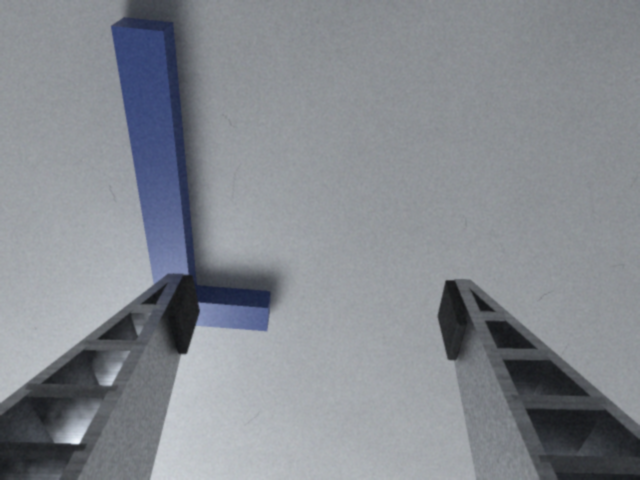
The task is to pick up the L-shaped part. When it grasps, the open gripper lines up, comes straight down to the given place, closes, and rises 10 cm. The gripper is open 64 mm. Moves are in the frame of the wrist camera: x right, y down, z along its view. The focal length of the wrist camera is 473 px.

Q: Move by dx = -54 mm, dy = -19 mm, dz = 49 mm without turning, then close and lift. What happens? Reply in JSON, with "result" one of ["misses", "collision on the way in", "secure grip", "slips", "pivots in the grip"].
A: {"result": "secure grip"}
